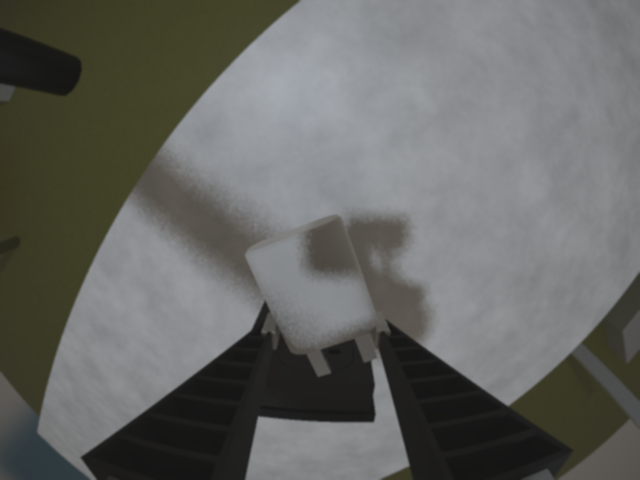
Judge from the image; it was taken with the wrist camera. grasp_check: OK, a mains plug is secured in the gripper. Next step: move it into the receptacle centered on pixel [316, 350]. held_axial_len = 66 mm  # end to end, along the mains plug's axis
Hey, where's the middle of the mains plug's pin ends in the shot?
(347, 366)

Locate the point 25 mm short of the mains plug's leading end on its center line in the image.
(328, 322)

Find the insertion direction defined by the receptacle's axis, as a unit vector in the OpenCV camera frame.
[-0.02, 0.96, 0.28]

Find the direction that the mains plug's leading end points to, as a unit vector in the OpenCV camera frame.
[0.35, 0.91, 0.21]

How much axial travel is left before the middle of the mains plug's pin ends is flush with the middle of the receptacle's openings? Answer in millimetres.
21.1 mm

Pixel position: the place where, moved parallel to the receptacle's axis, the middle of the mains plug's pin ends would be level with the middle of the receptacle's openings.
(344, 397)

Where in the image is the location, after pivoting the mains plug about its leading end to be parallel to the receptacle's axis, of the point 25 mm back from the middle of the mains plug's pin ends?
(351, 320)

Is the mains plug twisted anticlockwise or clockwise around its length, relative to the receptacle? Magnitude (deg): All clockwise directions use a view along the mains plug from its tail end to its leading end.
3.3° anticlockwise

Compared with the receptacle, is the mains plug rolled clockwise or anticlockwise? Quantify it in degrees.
3.3° anticlockwise

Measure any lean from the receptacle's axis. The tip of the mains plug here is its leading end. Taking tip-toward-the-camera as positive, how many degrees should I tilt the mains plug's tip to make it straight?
-2.3 degrees

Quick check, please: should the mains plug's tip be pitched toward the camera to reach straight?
No

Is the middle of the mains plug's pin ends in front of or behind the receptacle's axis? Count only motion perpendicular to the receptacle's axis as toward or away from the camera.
In front

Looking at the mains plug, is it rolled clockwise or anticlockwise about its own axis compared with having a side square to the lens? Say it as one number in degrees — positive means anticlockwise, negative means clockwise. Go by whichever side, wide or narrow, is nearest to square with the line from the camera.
-9.0

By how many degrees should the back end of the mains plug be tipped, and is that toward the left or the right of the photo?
22.1°, toward the right.

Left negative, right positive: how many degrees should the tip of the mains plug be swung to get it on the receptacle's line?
-22.1°

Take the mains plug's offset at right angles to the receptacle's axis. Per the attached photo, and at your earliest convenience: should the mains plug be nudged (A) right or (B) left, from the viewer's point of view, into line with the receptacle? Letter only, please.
B

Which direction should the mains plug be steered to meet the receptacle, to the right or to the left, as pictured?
It should be steered to the left.
